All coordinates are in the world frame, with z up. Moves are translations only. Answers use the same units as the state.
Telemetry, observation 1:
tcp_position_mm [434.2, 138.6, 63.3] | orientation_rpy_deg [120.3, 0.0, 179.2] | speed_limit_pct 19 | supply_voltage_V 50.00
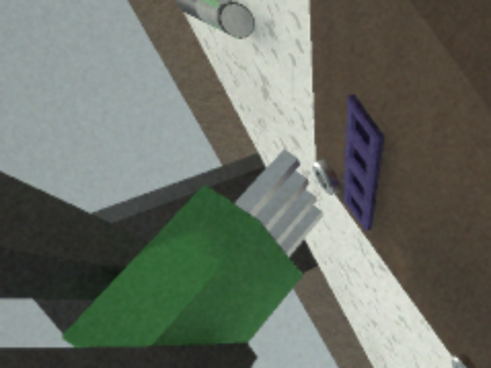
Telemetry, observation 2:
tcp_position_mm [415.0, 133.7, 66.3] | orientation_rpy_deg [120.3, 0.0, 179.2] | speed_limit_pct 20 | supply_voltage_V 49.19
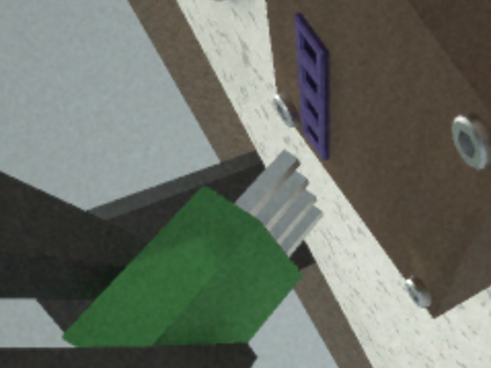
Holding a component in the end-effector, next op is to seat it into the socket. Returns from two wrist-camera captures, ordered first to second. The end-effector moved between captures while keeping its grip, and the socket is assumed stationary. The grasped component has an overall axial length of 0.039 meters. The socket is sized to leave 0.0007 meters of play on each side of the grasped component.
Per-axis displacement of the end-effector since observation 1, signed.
[-19.2, -4.9, 3.0]

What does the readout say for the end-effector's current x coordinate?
415.0

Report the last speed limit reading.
20%

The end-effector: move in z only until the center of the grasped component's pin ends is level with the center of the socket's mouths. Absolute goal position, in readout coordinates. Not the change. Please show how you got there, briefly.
Now at [415.0, 133.7, 66.3]
Move by [0.0, 0.0, -9.7]
x: 415.0 + 0.0 = 415.0
y: 133.7 + 0.0 = 133.7
z: 66.3 - 9.7 = 56.6
=> [415.0, 133.7, 56.6]
